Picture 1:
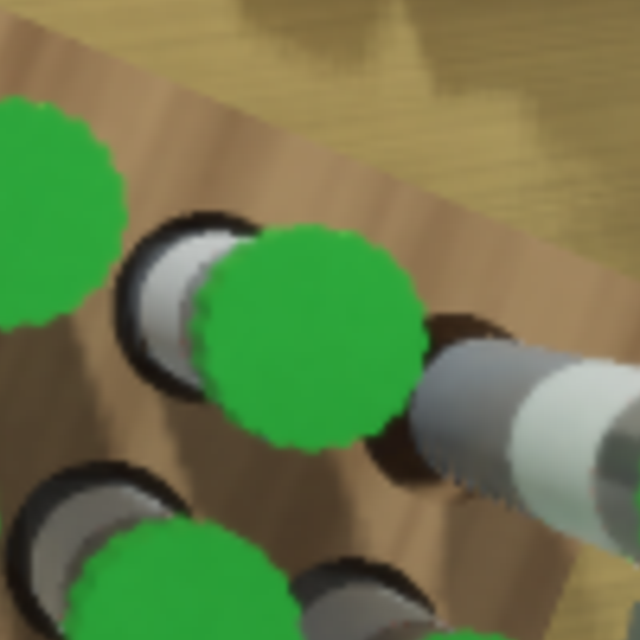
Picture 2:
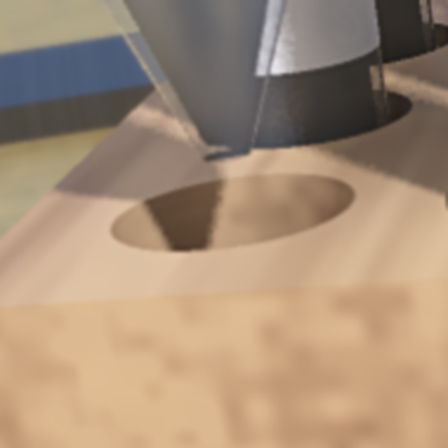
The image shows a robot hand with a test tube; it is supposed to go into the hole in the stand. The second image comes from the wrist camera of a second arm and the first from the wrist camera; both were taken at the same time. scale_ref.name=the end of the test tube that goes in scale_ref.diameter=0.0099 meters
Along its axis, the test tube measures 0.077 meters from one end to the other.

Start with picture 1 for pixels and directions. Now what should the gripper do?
It's lined up and straight, so slide it straight in.
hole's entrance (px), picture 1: (451, 407)
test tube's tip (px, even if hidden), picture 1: (457, 405)
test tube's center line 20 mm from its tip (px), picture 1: (525, 426)
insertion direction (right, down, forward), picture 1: [-0.29, -0.01, 0.96]
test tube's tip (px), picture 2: (227, 155)
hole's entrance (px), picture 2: (233, 210)
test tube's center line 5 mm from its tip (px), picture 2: (209, 57)
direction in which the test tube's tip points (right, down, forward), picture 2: [0.11, 0.87, 0.49]
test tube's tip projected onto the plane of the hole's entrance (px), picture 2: (237, 212)
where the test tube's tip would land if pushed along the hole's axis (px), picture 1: (448, 402)
